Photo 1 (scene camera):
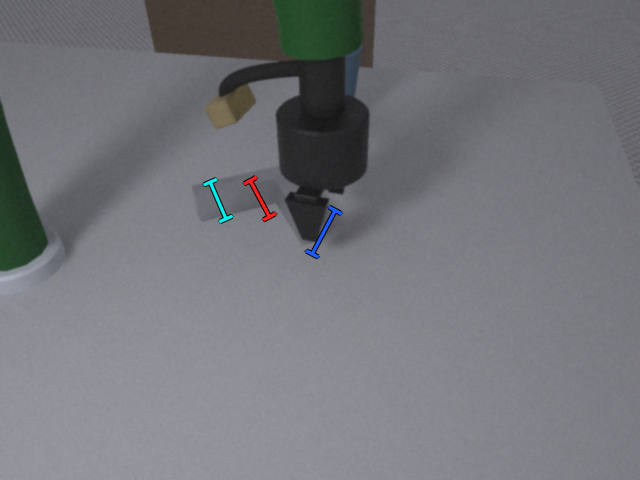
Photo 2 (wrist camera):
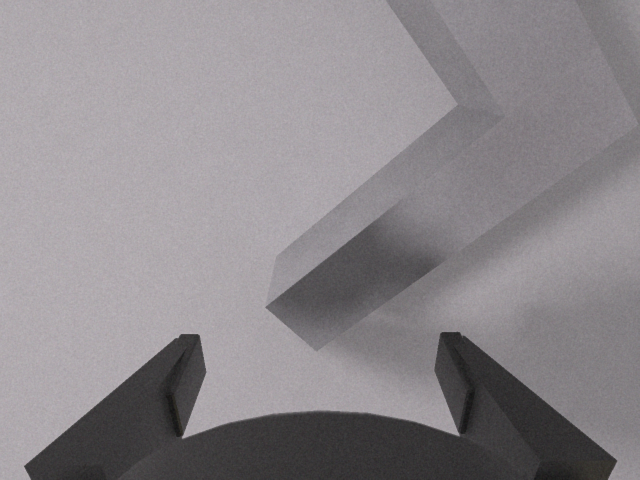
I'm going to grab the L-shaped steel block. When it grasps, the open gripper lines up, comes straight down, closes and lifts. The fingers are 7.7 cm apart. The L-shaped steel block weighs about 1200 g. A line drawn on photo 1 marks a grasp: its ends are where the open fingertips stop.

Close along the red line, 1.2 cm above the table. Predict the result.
It's held firmly, and lifts cleanly.

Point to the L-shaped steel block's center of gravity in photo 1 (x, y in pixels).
(266, 199)
